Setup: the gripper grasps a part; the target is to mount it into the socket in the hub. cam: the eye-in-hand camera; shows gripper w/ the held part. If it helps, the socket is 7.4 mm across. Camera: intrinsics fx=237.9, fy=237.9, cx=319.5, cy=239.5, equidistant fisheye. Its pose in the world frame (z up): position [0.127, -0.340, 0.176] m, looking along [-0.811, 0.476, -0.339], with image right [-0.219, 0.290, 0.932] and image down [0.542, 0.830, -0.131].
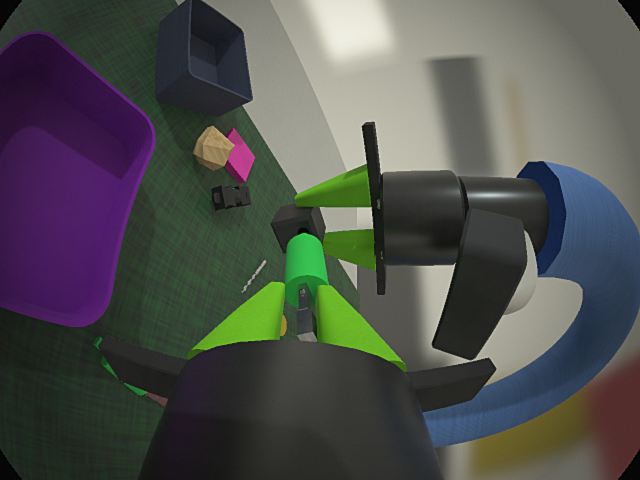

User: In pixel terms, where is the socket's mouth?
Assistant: (303, 232)

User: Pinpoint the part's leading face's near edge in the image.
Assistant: (305, 233)

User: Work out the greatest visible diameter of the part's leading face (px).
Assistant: 12 px

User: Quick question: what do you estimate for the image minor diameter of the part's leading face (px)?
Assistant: 10 px

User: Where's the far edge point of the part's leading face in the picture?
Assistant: (302, 243)

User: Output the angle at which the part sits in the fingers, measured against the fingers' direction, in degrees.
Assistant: 8 degrees

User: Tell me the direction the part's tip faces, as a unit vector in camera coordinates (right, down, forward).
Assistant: [-0.08, -0.50, 0.86]

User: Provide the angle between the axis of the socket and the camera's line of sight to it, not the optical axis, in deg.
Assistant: 32 degrees

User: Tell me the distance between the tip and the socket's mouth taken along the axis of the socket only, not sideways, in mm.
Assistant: 5 mm

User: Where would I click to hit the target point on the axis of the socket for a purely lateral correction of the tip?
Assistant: (302, 236)

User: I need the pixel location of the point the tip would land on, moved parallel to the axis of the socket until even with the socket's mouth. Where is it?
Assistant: (305, 234)

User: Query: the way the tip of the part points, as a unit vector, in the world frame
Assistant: [-0.95, -0.03, -0.30]

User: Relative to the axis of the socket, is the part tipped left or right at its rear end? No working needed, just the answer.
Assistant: right

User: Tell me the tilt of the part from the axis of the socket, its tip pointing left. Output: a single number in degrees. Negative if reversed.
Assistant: +10

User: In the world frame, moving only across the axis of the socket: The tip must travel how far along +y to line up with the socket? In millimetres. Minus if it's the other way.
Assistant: -1

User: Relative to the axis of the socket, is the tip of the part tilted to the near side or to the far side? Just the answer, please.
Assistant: far side

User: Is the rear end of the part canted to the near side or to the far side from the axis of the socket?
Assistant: near side

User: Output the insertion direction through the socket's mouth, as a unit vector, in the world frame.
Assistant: [-0.99, 0.00, -0.11]
